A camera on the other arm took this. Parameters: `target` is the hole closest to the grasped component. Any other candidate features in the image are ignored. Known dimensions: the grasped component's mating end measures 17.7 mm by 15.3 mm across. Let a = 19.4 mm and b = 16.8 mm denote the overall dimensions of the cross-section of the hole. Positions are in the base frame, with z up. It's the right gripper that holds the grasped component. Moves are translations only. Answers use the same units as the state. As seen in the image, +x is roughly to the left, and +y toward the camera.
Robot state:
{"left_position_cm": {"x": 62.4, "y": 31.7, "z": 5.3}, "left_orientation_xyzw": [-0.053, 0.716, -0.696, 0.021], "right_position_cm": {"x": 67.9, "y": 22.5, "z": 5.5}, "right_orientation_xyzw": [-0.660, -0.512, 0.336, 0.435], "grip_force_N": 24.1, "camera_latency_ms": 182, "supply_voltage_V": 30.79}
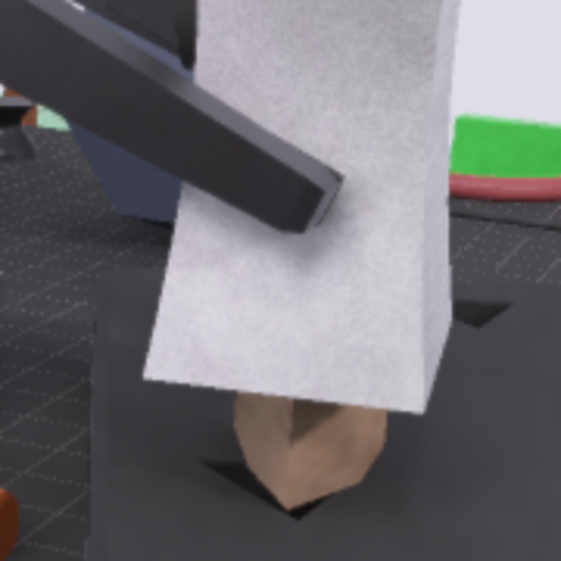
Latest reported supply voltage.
30.79 V

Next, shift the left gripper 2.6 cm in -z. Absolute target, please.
{"x": 62.4, "y": 31.7, "z": 2.7}

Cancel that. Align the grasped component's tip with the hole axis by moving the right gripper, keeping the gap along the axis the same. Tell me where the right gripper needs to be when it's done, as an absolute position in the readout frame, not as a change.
{"x": 68.0, "y": 22.3, "z": 5.5}
